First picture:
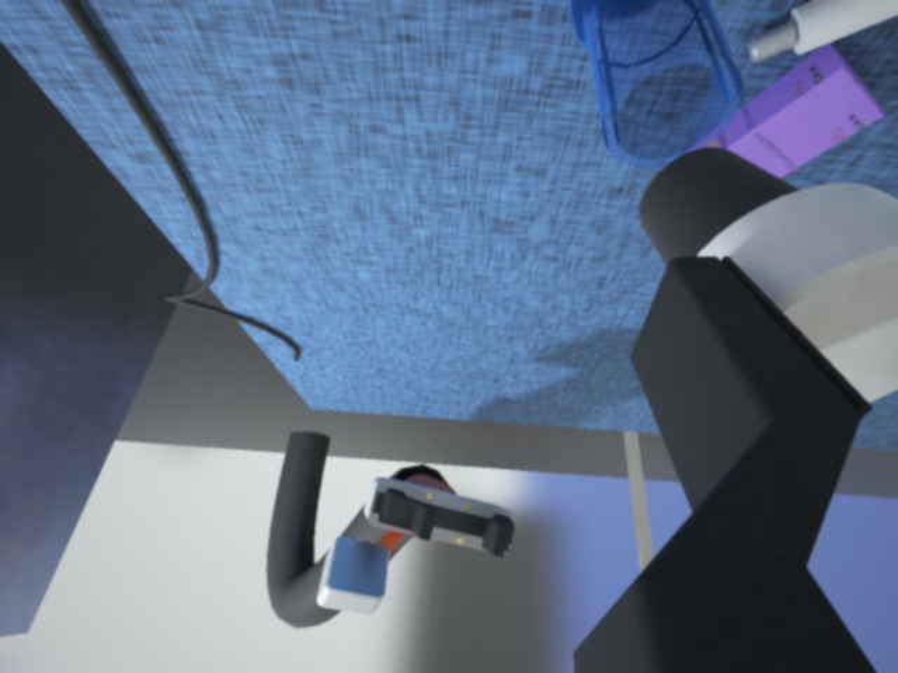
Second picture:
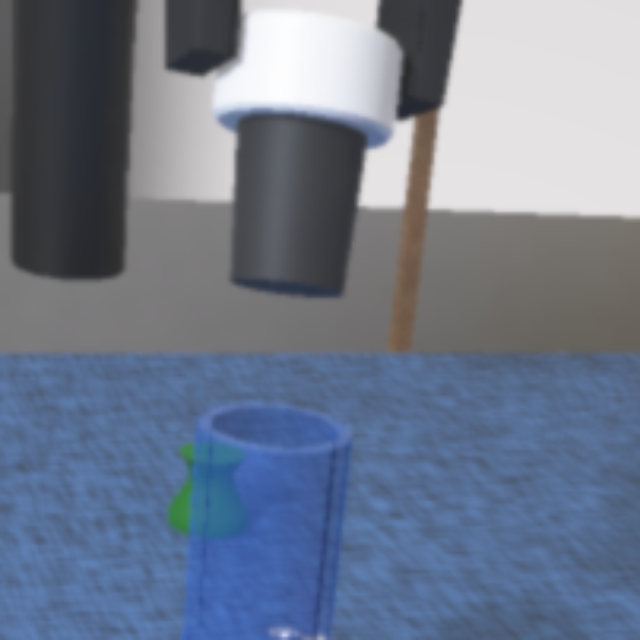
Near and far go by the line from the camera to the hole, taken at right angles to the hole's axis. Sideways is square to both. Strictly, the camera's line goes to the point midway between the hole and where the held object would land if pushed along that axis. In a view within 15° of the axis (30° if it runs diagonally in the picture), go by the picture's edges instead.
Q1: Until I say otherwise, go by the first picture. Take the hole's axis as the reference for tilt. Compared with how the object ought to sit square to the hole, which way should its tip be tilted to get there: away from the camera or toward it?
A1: Toward it
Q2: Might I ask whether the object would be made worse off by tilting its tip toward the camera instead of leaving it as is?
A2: No
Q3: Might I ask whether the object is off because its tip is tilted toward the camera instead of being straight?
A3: No
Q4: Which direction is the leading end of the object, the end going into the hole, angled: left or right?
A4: left
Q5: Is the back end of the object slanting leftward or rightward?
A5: It slants rightward.
